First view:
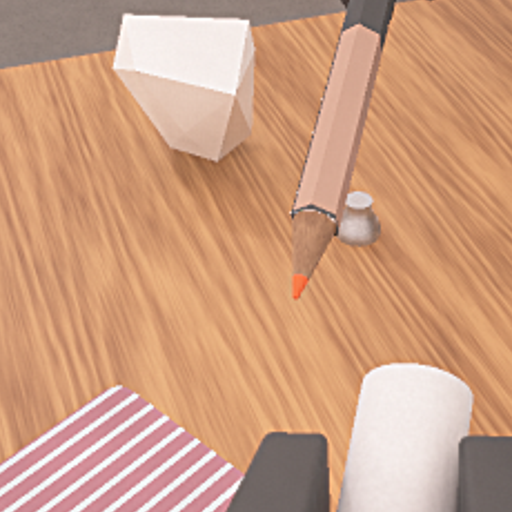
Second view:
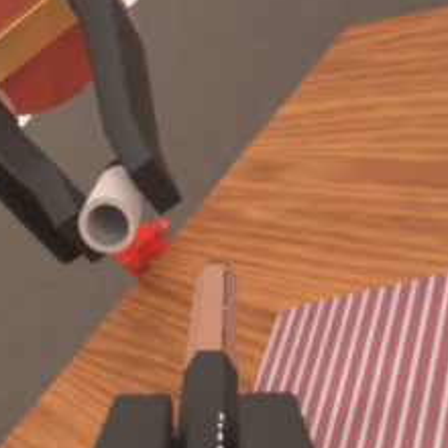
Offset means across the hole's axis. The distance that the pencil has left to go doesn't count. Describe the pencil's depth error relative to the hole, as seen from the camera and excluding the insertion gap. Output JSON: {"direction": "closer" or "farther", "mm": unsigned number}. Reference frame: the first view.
{"direction": "farther", "mm": 22.5}
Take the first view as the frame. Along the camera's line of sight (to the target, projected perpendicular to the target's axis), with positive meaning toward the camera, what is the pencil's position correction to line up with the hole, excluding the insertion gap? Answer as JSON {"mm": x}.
{"mm": 22.5}
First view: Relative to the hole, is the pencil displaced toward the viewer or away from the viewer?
Away from the viewer
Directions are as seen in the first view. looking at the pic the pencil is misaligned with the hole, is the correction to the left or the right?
to the right
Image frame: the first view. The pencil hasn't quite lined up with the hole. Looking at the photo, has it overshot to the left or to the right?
It has overshot to the left.
